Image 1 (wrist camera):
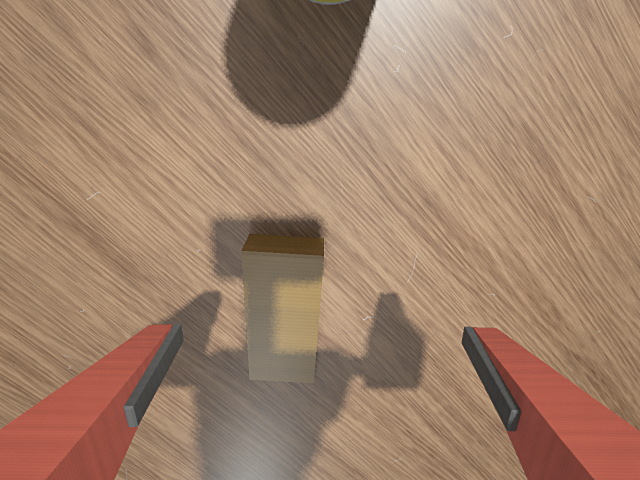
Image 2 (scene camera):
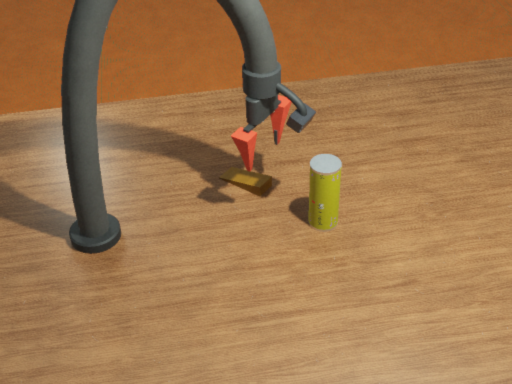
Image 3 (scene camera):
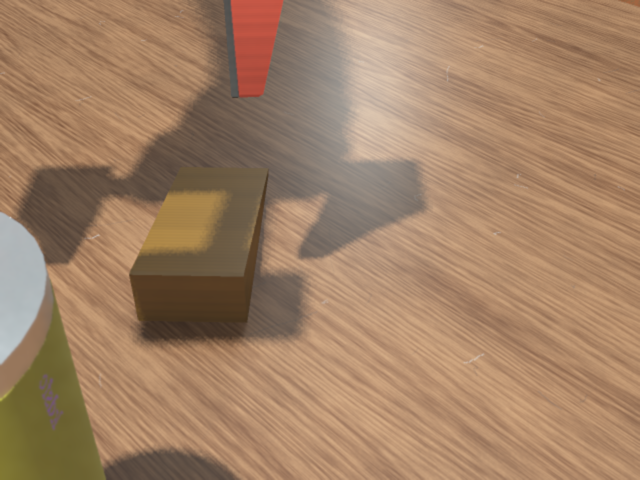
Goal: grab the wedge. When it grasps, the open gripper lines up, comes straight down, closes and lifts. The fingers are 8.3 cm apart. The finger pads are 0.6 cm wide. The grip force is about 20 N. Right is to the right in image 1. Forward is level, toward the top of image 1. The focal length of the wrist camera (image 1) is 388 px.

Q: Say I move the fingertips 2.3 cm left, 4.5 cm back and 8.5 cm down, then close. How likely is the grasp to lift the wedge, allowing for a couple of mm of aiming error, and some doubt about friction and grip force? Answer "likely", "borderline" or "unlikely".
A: borderline
